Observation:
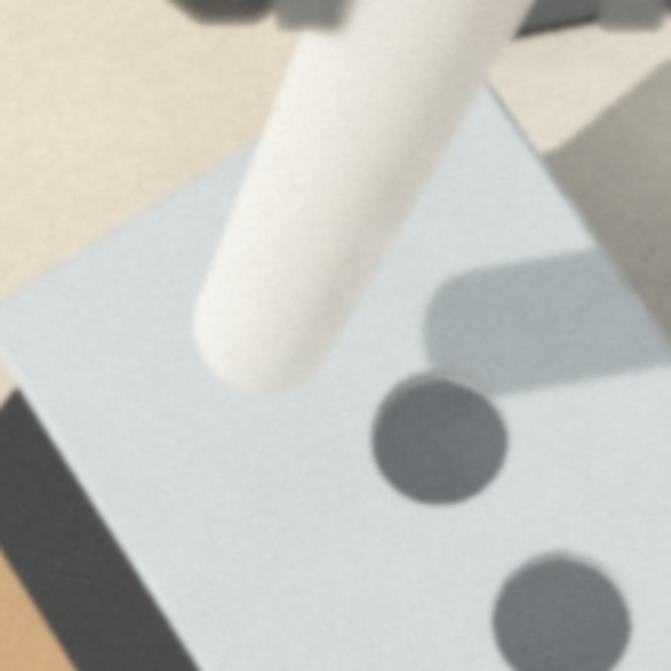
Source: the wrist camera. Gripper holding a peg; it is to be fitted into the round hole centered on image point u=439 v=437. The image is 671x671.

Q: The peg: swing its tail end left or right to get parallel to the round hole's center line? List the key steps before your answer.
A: Tip at (265, 325)
30 mm back along its center line: (346, 154)
If it were straight, that would be at (213, 157)
The difference has a component of 132.6 px right
At about 25.49 px/mm, that's 132.6 / 25.49 = 5.2 mm
Its tail end leans asin(5.2 / 30) = 10° that way, so its tip points left
=> Left

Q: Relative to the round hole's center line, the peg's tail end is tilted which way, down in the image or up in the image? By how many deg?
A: 0 deg

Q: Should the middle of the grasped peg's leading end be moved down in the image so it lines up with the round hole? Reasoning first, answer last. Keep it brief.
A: Tip at (265, 325), round hole at (439, 437)
Gap along the axis ≈ 11.7 mm
Pushed straight in, it lands at (280, 376)
Its miss has a component of 60.8 px up in the image
Scale that way ≈ 19.6 px/mm
Offset = 60.8 / 19.6 = 3.1 mm
=> Yes

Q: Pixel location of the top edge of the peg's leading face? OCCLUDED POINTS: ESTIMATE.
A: (266, 257)

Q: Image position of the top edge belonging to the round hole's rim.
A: (440, 368)

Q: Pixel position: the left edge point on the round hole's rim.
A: (370, 437)

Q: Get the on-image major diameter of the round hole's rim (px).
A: 139 px

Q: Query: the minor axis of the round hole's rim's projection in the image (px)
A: 136 px

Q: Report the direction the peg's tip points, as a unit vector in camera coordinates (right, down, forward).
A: [-0.17, 0.26, 0.95]

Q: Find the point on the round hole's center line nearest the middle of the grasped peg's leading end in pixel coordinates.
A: (434, 389)
